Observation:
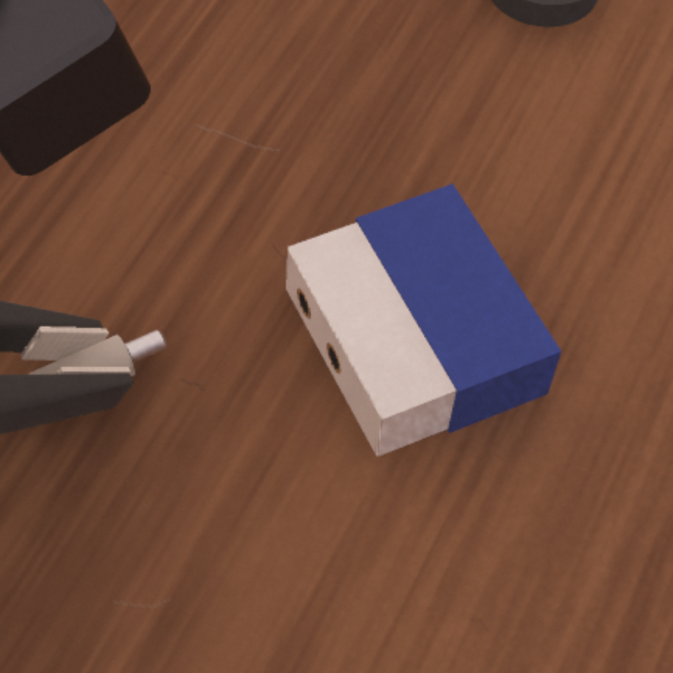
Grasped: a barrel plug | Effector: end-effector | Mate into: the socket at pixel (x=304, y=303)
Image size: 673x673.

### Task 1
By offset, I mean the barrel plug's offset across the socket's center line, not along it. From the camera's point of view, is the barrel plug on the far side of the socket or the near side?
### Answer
The far side
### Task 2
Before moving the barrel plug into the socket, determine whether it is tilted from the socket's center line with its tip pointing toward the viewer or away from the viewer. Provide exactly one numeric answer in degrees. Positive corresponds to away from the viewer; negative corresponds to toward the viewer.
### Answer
2
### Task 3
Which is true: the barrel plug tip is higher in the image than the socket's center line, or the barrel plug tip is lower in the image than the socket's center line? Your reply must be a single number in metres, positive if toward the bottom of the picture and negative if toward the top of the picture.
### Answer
-0.004
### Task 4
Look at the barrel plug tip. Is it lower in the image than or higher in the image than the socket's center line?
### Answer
higher
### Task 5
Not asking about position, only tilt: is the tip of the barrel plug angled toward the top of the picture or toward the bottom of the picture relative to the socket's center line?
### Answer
up
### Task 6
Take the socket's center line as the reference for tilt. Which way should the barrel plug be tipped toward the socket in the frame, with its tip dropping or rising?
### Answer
dropping
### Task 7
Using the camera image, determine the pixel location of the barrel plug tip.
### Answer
(163, 338)
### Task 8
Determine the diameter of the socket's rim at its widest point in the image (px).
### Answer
23
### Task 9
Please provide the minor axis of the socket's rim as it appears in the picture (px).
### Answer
6
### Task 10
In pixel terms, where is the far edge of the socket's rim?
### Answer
(301, 304)
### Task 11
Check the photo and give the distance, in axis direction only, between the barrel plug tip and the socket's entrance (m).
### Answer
0.038
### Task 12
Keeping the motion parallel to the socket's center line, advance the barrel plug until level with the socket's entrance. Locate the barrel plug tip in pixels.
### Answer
(293, 291)
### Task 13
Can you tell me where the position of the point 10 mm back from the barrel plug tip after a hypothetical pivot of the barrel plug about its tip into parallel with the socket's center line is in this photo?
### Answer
(127, 351)
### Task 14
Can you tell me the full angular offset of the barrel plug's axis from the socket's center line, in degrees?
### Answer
4
